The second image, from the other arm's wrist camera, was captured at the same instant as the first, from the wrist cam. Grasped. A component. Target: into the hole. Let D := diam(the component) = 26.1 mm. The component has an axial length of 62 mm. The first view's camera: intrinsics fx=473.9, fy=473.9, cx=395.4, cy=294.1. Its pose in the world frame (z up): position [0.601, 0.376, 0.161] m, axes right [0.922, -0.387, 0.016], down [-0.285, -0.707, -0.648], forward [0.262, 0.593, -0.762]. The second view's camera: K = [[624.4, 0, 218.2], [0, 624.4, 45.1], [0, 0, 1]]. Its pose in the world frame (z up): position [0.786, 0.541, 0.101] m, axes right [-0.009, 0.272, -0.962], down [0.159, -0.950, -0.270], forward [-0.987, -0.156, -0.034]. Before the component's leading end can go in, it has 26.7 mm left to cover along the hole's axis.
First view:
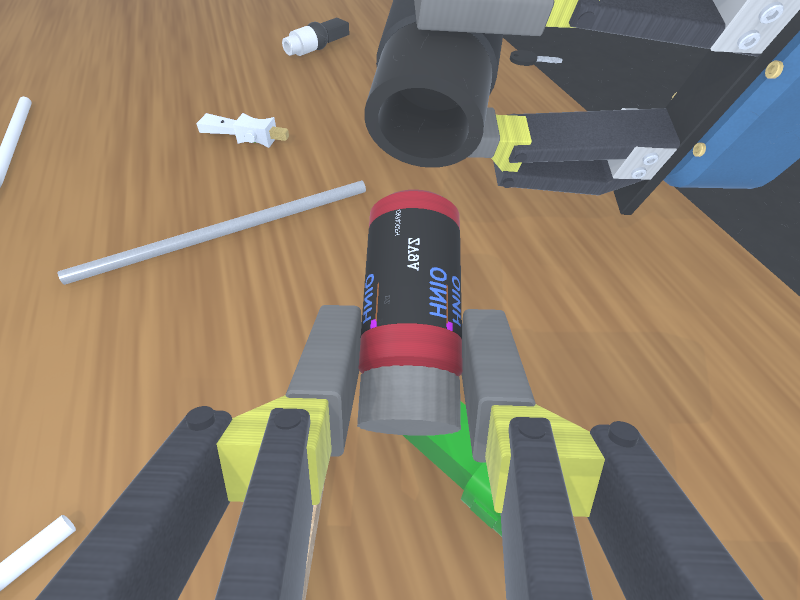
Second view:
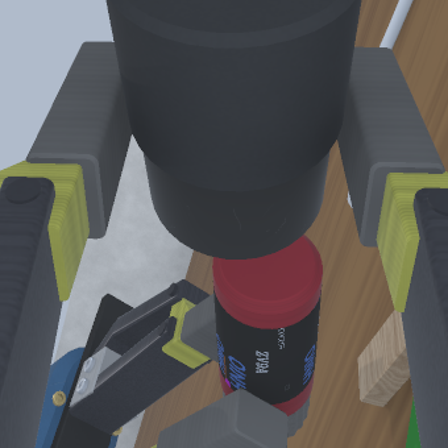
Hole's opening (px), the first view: (422, 126)
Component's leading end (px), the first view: (414, 212)
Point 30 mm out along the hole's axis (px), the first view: (404, 205)
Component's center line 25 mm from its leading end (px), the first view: (412, 290)
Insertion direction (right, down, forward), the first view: [0.19, -0.88, 0.42]
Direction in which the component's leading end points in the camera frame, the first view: [0.04, -0.91, 0.41]
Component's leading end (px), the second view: (267, 259)
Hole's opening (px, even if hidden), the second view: (236, 179)
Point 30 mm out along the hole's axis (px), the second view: (238, 253)
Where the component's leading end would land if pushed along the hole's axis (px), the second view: (270, 192)
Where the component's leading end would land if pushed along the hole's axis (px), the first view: (429, 144)
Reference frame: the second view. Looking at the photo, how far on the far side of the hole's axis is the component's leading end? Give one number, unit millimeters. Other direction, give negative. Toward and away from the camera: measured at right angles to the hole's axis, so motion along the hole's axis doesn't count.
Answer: -3
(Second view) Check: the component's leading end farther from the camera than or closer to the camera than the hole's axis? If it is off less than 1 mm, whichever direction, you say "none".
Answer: Closer
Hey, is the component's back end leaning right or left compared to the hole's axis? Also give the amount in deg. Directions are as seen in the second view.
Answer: 1° right
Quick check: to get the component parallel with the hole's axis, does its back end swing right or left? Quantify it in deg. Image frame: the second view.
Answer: 1° left
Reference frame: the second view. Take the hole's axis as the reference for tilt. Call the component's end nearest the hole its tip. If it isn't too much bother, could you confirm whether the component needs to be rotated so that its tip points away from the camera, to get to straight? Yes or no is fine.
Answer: No
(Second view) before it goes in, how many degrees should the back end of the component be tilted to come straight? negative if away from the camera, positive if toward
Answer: -9°
